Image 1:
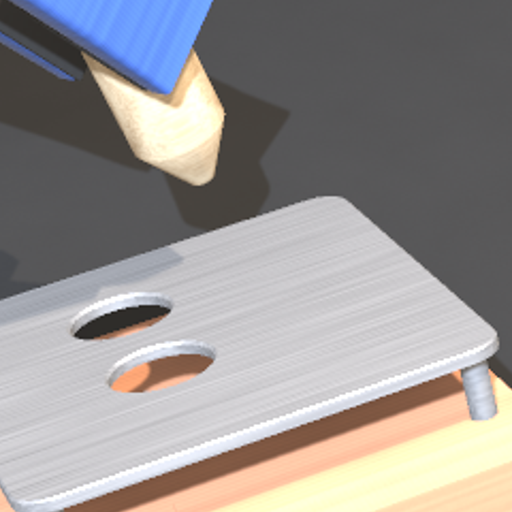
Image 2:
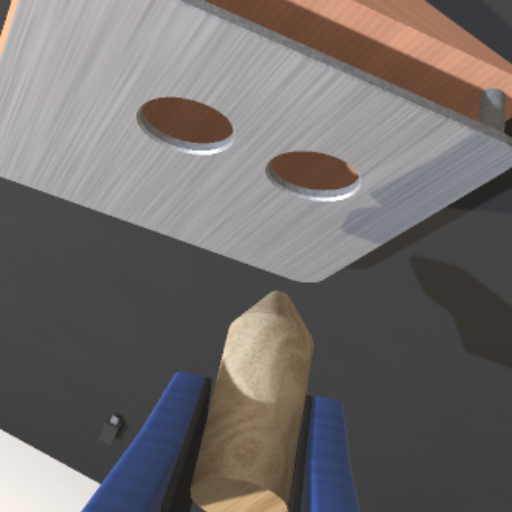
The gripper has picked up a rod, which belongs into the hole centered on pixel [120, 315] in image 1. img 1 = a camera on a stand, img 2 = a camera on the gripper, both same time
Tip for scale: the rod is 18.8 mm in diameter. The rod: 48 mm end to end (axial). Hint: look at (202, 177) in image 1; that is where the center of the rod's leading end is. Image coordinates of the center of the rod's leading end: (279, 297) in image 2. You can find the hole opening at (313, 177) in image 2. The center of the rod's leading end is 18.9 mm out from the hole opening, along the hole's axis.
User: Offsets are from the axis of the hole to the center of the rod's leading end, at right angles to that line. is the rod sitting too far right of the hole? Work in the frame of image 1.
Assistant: yes

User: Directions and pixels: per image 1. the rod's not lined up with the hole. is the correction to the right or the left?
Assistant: to the left

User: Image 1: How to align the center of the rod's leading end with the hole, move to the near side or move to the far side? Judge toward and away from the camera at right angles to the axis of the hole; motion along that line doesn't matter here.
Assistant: Near side

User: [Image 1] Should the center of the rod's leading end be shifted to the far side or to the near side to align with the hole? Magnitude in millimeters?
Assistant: Near side, 10.4 mm

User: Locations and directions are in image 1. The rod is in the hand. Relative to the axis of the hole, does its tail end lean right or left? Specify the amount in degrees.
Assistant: Left, 12°

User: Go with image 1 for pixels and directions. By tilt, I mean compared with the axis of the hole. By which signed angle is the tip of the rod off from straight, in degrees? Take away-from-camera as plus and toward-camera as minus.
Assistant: +9°

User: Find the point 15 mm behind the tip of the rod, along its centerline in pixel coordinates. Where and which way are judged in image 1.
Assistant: (170, 115)

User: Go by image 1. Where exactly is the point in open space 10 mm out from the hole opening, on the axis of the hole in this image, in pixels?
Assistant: (107, 267)

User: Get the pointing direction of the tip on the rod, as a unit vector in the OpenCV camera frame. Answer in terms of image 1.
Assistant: [0.34, 0.81, 0.49]

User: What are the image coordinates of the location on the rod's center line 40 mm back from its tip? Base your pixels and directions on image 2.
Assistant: (246, 462)

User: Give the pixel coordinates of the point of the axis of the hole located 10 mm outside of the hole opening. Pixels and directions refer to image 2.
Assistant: (306, 218)

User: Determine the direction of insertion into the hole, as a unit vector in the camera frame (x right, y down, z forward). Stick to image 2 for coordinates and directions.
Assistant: [0.18, -0.85, 0.49]

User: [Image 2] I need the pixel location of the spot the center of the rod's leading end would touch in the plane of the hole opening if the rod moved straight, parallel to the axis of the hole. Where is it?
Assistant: (292, 223)

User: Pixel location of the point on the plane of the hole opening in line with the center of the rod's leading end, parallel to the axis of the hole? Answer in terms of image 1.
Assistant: (225, 267)
